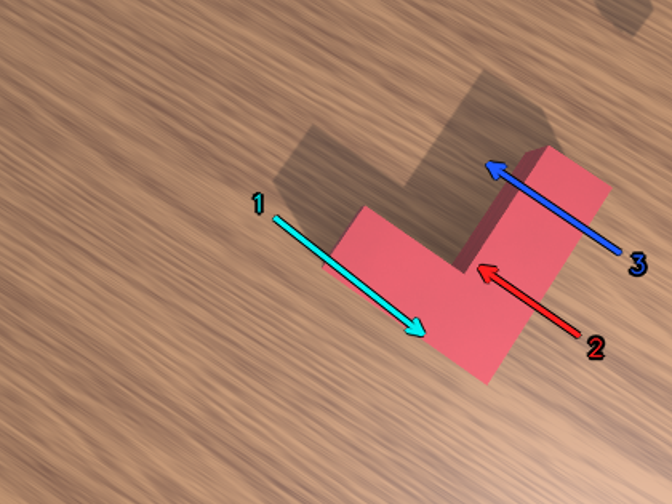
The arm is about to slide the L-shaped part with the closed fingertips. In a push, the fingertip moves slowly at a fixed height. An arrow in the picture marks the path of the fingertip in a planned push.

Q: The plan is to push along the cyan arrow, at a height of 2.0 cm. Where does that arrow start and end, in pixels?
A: From (275, 218) to (421, 333)

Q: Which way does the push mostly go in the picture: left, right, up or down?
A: right

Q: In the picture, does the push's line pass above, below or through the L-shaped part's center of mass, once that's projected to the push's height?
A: Below it

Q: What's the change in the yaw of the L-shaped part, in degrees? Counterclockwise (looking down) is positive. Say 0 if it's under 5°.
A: 30
